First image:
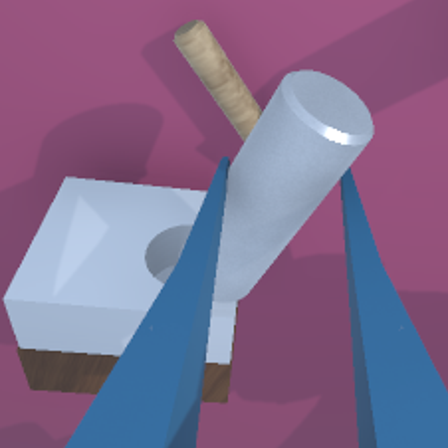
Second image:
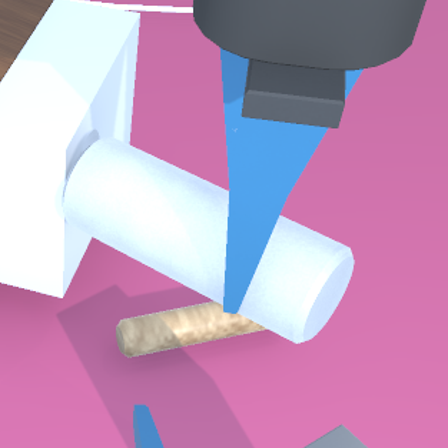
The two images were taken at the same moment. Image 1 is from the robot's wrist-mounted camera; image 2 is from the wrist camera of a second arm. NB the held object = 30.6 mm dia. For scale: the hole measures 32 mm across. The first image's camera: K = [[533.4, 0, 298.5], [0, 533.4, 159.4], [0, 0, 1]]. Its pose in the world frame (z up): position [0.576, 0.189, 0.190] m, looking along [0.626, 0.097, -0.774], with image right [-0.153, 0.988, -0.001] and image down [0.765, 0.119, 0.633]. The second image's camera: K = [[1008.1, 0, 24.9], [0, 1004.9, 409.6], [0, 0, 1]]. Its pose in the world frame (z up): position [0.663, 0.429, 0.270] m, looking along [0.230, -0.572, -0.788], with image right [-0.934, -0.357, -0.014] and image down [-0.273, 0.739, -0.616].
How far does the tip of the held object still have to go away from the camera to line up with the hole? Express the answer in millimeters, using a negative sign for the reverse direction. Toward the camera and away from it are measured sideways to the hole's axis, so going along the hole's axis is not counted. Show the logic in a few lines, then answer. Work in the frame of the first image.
The first image: tip at (215, 269), hole at (186, 254)
The second image: tip at (88, 180), hole at (85, 177)
Let g be the gap along the axis, d the offset away from the first image's camera, and s the offset to the right in the first image
s ≈ 11.1 mm
In the first image it looks -5.6 mm out along the axis: 0.64 g + 0.76 d - 0.03 s = -5.6
In the second image it looks 1.1 mm out along the axis: 0.97 g + 0.16 d - 0.15 s = 1.1
Solving: g = 4.6 mm, d = -10.8 mm
So: 10.8
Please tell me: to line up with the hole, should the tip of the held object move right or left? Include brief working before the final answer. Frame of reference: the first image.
Tip at (215, 269), hole at (186, 254)
Gap along the axis ≈ 4.7 mm
Pushed straight in, it lands at (215, 276)
Its miss has a component of 29.1 px right
Scale that way ≈ 2.61 px/mm
Offset = 29.1 / 2.61 = 11.1 mm
So: left
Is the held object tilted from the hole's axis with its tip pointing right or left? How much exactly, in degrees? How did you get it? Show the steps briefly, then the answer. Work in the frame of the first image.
Tip at (215, 269)
50 mm back along its center line: (274, 184)
If it were straight, that would be at (222, 169)
The difference has a component of 52.7 px right
At about 3.12 px/mm, that's 52.7 / 3.12 = 16.9 mm
Its back end leans asin(16.9 / 50) = 20° that way, so its tip points left
So: left, 20°
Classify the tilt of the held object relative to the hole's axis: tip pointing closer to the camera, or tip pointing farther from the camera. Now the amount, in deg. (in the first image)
farther, 4°
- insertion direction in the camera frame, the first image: [-0.14, 0.77, 0.63]
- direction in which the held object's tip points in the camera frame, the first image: [-0.47, 0.67, 0.58]
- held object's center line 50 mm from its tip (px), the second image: (219, 245)
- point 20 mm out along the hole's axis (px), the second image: (142, 190)
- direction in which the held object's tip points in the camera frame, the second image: [-0.76, -0.49, 0.42]
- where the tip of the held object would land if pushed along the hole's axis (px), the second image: (74, 177)
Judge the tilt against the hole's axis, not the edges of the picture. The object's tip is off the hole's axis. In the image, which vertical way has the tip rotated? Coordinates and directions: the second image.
Up
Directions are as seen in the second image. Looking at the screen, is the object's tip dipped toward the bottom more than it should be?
No
